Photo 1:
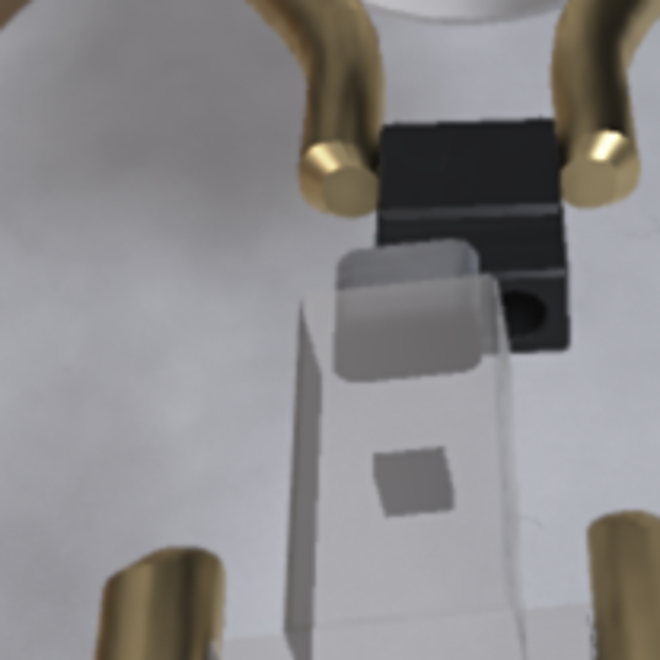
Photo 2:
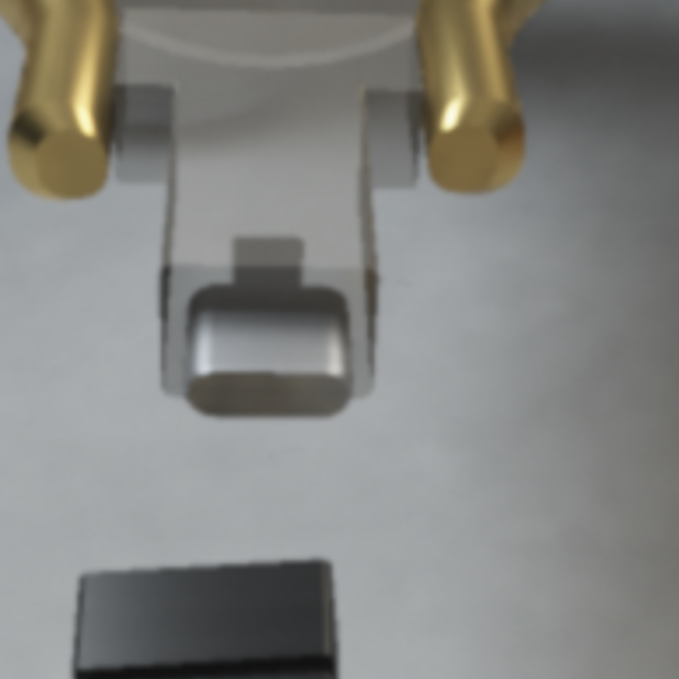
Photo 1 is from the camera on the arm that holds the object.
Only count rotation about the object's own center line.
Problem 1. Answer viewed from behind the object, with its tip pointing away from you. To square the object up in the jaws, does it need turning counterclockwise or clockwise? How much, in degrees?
2 deg clockwise
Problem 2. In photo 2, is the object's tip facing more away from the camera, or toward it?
toward
